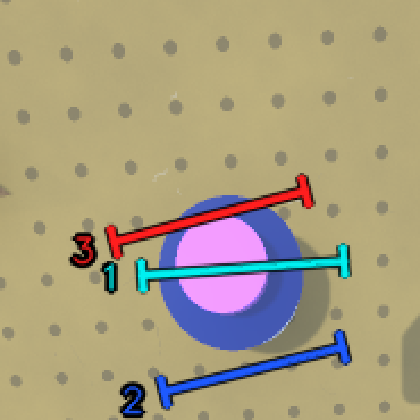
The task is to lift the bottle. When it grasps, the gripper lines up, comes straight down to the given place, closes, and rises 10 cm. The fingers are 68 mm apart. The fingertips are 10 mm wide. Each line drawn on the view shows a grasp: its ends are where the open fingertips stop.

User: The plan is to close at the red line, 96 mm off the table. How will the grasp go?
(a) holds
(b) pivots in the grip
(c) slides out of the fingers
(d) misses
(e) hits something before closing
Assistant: c
